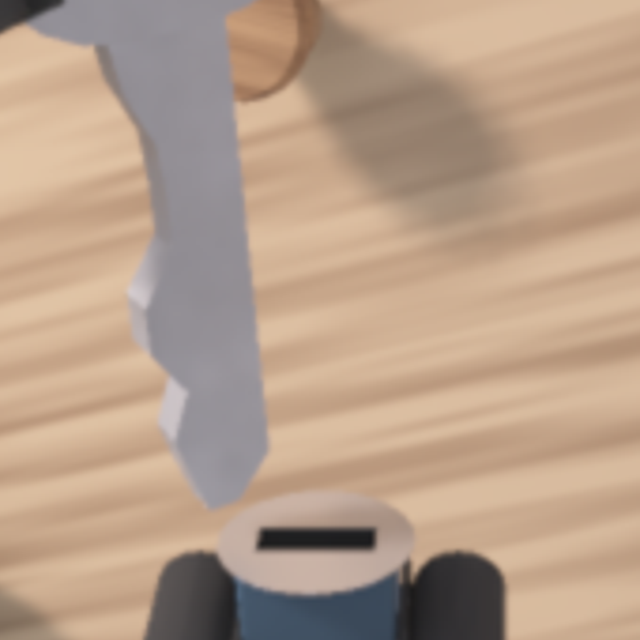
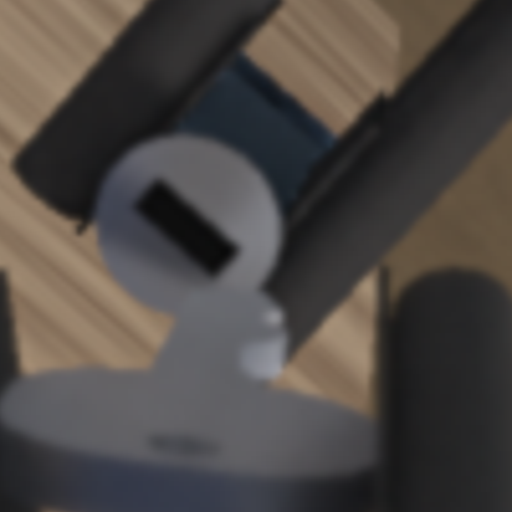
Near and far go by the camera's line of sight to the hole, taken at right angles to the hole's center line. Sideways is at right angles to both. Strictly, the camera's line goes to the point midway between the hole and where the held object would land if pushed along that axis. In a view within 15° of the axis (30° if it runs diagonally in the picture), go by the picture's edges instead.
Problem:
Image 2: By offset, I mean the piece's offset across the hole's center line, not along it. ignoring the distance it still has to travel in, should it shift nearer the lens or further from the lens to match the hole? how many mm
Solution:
nearer the lens, 1.7 mm
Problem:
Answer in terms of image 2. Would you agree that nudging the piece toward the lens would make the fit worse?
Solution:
No
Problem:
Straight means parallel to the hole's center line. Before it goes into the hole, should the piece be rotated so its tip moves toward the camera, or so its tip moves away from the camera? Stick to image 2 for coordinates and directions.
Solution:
It should be rotated so its tip moves toward the camera.
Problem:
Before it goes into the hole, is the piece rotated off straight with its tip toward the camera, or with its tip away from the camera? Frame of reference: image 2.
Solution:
It's rotated with its tip away from the camera.
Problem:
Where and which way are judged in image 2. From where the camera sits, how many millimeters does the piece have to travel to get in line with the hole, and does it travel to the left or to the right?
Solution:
6.3 mm, to the left
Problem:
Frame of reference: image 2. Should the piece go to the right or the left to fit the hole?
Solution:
It should go to the left.
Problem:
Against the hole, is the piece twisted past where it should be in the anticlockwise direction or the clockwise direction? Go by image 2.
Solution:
anticlockwise
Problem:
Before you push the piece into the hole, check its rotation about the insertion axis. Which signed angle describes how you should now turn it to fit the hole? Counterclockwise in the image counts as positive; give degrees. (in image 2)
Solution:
-34°
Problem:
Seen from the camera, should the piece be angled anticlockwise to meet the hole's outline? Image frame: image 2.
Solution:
No
